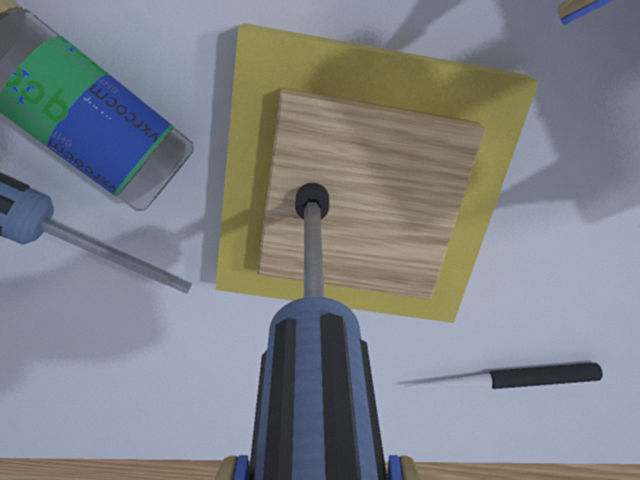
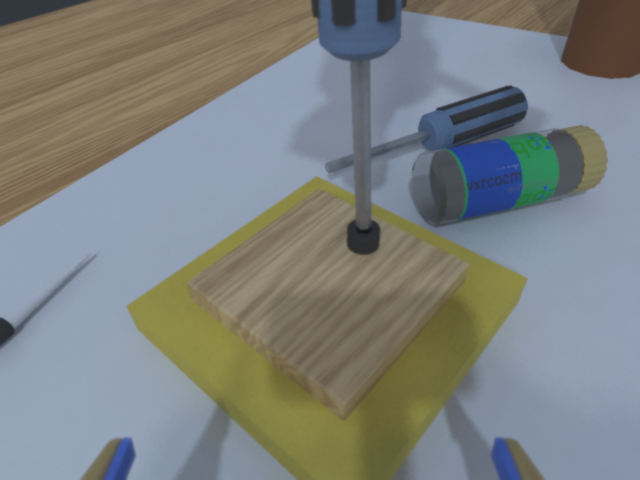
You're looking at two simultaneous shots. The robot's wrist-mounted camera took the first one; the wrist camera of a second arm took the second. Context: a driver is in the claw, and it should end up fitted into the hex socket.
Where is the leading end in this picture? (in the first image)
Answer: [312, 208]

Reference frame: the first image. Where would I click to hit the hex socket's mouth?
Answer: [312, 206]

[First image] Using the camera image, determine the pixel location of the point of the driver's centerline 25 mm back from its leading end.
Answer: [312, 245]

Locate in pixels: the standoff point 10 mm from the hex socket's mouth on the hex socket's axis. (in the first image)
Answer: [311, 219]

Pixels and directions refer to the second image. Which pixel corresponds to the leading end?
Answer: [363, 225]

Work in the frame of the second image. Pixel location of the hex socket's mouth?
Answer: [363, 228]

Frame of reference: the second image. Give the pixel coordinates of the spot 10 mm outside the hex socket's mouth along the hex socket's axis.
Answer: [364, 206]

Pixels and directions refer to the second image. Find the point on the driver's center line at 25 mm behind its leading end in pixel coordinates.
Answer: [362, 167]

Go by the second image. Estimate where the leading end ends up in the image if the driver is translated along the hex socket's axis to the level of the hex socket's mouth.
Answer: [363, 228]

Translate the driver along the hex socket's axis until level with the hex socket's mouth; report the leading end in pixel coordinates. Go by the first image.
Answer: [312, 206]

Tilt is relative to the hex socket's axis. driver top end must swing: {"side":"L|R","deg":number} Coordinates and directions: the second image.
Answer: {"side":"R","deg":3}

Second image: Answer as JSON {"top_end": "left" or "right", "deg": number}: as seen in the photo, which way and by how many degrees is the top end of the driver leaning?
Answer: {"top_end": "left", "deg": 3}

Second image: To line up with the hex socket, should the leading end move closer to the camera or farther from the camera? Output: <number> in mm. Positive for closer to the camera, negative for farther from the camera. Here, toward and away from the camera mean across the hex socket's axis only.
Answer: 0

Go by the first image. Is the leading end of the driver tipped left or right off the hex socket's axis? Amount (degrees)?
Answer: 2° left
